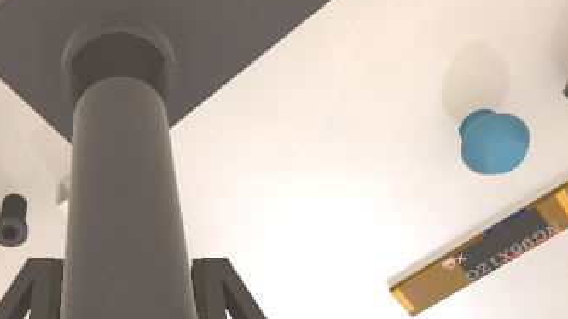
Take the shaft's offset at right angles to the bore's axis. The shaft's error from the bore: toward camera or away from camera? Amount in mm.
Away from camera, 2.0 mm.
